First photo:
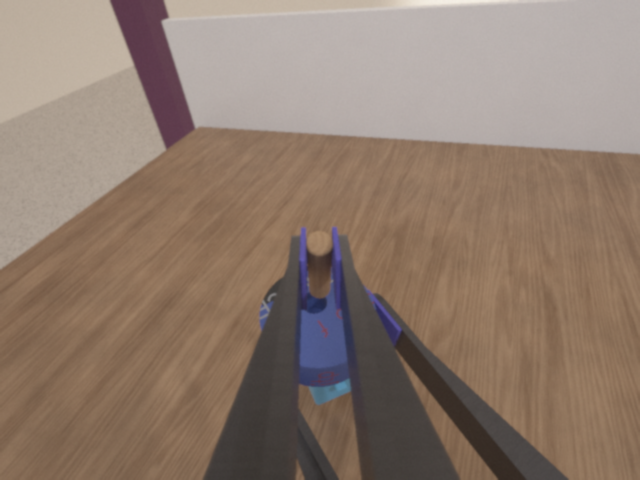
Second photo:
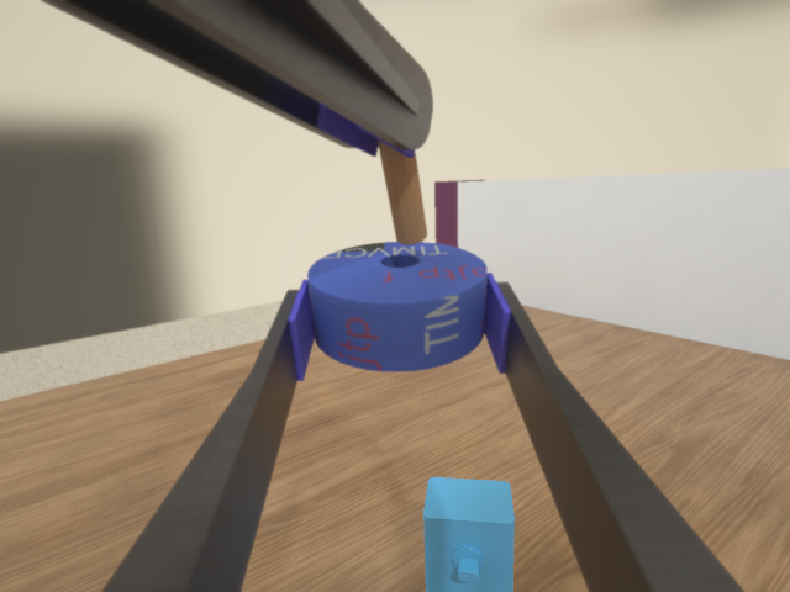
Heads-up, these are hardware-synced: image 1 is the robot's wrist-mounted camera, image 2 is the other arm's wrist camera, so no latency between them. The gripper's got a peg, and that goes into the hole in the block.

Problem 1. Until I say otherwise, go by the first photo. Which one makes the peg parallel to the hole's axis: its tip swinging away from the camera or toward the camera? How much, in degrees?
Toward, 16 degrees

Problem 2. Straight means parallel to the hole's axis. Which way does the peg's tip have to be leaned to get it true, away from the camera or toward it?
Toward

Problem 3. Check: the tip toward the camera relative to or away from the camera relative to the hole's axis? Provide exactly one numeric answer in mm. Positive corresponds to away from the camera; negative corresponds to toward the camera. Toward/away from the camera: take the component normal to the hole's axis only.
2.5
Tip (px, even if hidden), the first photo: [319, 288]
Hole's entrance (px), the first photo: [314, 302]
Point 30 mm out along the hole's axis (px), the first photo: [312, 256]
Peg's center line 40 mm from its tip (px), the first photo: [319, 245]
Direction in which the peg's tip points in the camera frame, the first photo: [0.00, 0.45, 0.89]
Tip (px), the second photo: [411, 237]
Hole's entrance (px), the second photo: [400, 260]
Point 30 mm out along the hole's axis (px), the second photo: [397, 149]
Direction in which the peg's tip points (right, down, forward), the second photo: [0.17, 0.79, 0.59]
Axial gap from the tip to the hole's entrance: 6.4 mm
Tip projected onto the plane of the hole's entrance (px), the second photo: [412, 259]
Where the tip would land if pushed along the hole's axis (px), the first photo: [319, 297]

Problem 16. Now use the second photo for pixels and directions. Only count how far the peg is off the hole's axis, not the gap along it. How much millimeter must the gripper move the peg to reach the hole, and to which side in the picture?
3.3 mm to the left
